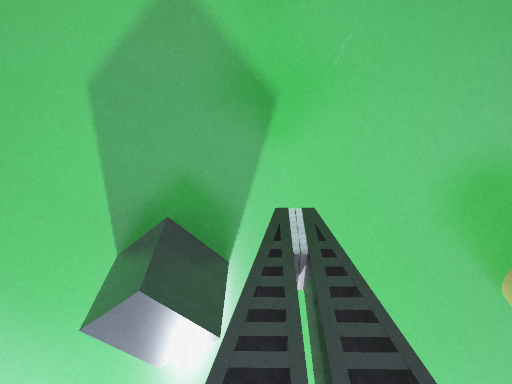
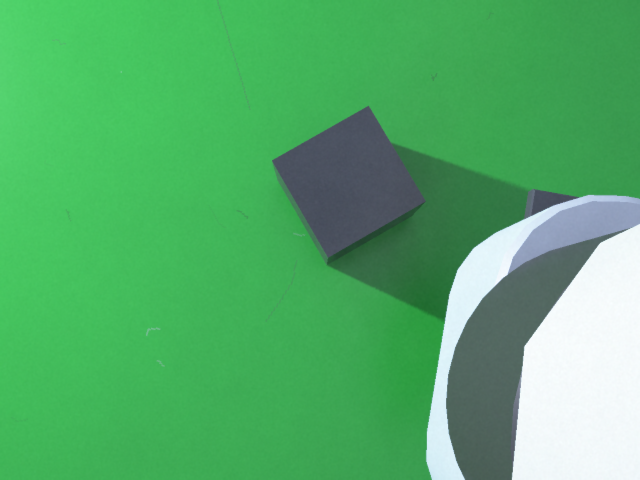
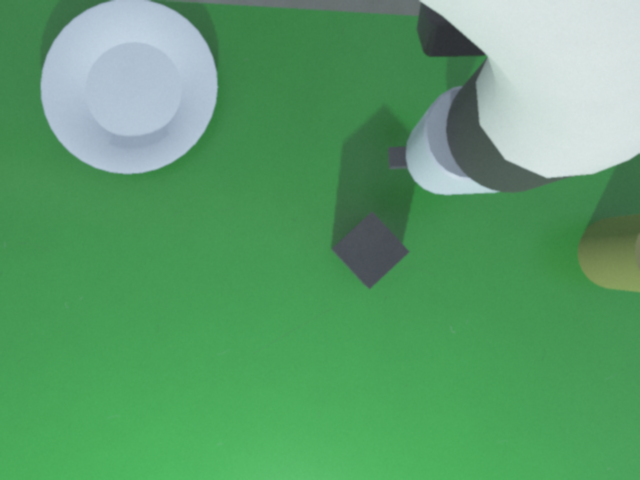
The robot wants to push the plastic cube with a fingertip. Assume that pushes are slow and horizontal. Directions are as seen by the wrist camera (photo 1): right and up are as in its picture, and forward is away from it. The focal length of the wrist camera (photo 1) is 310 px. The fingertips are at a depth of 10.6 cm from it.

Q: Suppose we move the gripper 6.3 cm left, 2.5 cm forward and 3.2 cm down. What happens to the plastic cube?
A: It slides, and turns counterclockwise by about 30° (seen from above).

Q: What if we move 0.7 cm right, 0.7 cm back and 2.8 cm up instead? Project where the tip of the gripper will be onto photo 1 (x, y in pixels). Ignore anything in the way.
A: (317, 142)

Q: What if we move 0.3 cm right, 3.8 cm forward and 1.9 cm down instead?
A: (289, 258)
